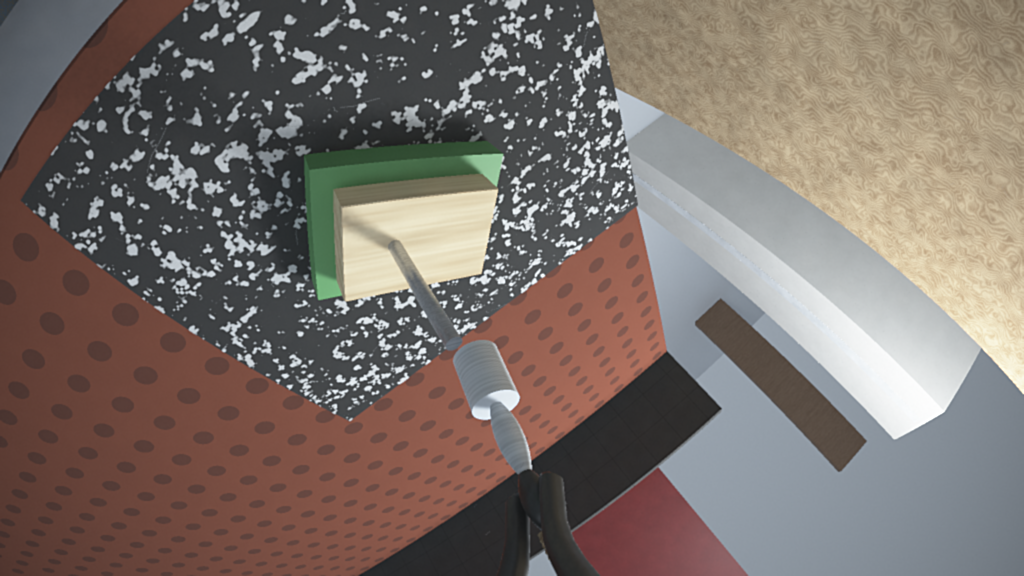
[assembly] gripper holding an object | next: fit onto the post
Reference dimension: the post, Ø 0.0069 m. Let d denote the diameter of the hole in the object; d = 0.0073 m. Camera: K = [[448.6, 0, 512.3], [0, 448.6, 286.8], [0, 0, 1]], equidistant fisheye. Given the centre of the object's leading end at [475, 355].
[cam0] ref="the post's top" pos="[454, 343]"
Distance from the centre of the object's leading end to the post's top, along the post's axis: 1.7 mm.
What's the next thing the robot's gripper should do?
Swing the object's rear end 9° to the right and 3° away from the viewer, pivoting on its leading end. Shift the object 4.4 mm to the left and 11.3 mm toward the viewer. Then push it straight on.
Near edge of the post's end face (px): [450, 339]
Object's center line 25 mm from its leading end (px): [496, 407]
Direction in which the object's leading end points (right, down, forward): [-0.36, -0.65, 0.67]
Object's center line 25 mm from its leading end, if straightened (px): [507, 403]
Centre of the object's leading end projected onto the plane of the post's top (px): [473, 352]
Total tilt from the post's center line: 9°
